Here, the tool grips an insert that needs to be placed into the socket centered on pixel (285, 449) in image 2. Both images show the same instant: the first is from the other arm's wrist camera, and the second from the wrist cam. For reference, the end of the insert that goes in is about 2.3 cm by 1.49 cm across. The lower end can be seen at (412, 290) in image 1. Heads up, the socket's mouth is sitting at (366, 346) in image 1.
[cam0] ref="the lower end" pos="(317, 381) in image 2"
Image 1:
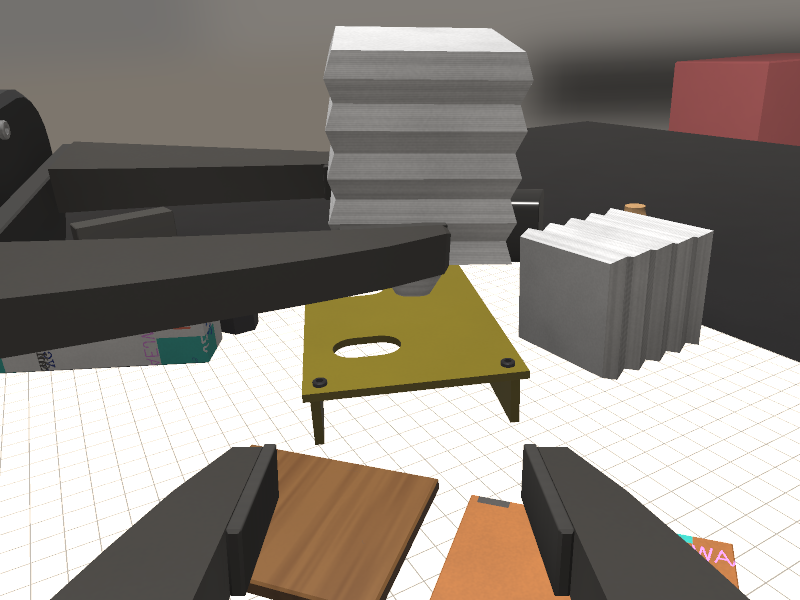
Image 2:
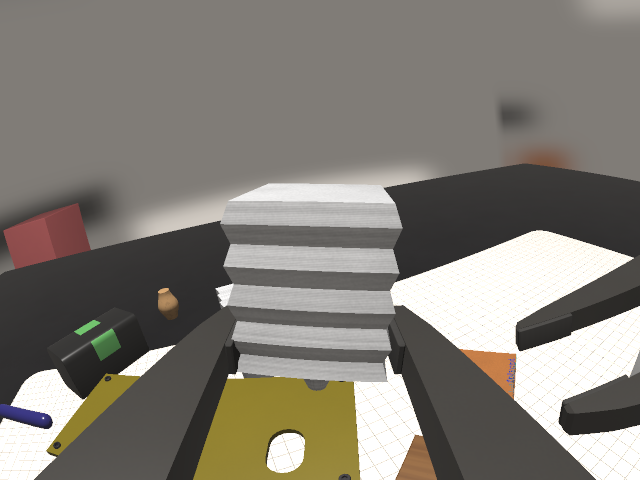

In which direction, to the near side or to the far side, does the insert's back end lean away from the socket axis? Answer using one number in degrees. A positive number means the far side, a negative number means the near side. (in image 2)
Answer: 1
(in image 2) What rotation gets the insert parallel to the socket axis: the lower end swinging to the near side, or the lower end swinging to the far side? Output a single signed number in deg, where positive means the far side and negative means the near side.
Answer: 1
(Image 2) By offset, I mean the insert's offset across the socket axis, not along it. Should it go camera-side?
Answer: Yes.
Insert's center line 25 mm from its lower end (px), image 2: (317, 327)
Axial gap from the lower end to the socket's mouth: 25.1 mm
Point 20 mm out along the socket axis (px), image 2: (274, 419)
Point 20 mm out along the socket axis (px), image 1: (362, 292)
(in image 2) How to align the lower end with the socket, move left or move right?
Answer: Left
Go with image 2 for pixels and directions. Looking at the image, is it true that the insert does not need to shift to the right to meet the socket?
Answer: Yes
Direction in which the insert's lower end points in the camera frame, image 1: [-0.02, 0.87, 0.49]
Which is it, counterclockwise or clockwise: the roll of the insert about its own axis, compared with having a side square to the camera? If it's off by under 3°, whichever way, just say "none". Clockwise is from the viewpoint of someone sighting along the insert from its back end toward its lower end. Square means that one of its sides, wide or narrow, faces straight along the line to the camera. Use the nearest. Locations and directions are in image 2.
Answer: Clockwise
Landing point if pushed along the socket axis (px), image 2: (325, 422)
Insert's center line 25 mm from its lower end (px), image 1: (415, 215)
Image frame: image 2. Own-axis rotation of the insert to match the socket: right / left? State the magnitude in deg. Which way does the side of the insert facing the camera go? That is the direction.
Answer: 4° right
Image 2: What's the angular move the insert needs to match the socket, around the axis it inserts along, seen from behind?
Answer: 4 degrees counterclockwise
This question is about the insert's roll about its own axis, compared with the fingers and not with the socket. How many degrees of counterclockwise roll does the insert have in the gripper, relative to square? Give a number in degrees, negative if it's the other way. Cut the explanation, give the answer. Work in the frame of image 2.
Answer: -6
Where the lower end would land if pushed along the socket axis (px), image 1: (415, 362)
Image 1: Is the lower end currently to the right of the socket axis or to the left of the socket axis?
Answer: Right
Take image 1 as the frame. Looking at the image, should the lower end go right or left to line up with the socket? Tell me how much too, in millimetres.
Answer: 16.0 mm left
